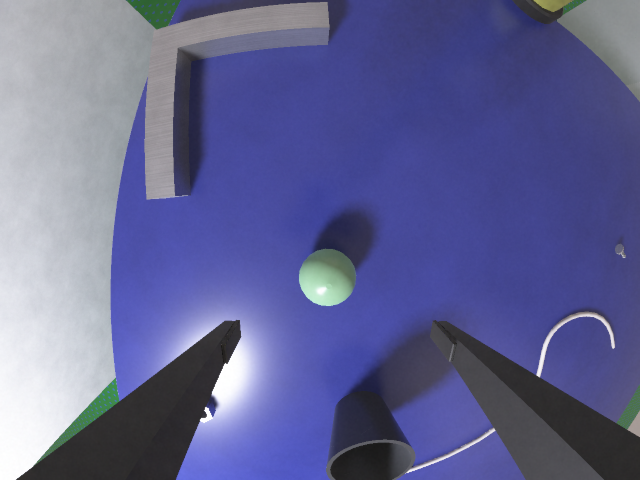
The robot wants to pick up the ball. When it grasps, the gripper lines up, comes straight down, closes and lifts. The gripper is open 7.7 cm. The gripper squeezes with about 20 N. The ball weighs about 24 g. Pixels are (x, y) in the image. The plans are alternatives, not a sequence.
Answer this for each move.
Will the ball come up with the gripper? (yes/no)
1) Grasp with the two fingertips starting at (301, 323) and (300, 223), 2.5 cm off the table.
no
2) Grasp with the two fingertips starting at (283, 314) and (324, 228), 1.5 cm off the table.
no
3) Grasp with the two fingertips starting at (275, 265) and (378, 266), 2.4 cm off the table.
yes
